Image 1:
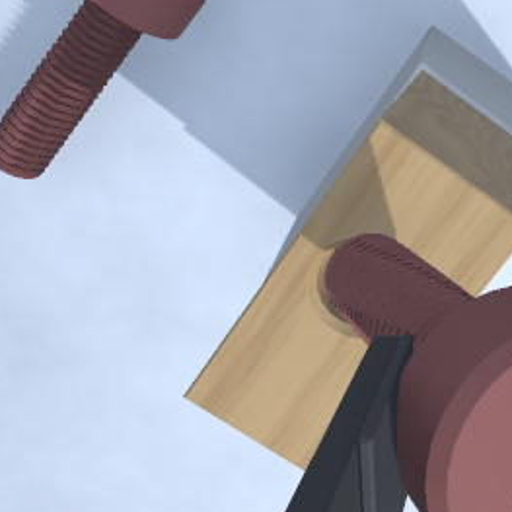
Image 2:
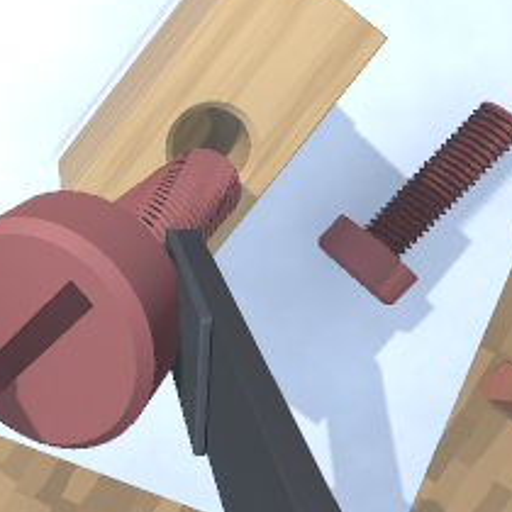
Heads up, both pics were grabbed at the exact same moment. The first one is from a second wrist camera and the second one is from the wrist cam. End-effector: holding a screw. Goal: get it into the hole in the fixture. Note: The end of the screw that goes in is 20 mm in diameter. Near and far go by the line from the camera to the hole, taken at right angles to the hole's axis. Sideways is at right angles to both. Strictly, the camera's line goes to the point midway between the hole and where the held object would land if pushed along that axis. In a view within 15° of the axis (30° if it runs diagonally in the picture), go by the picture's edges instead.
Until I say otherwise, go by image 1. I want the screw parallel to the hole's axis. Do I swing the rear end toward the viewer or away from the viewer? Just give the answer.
Away
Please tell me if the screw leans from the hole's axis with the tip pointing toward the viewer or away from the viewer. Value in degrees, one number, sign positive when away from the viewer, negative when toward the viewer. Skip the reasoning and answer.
19
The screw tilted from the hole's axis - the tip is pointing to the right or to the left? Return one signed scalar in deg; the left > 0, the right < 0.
23
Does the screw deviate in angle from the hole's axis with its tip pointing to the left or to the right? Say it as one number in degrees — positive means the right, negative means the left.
-23
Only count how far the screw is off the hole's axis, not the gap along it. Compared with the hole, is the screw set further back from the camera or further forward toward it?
Further forward
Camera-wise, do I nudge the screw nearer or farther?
farther
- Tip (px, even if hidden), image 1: [368, 275]
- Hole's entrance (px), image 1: [360, 289]
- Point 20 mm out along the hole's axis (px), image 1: [339, 328]
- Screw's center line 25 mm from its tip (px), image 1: [405, 310]
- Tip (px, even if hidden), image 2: [203, 184]
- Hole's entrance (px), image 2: [212, 148]
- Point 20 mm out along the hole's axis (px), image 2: [231, 162]
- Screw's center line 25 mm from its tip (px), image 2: [171, 213]
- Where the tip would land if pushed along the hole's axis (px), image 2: [196, 176]
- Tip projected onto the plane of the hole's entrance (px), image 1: [376, 259]
